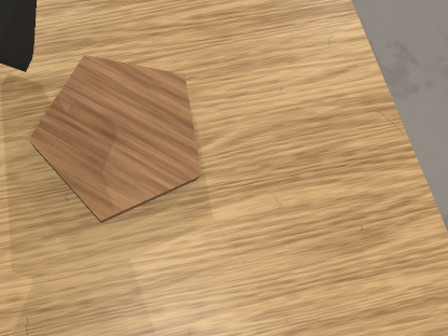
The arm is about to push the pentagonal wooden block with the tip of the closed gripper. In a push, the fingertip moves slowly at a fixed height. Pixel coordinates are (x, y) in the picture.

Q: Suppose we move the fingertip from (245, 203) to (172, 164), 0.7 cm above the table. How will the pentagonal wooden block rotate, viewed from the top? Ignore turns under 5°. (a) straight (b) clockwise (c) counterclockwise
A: a
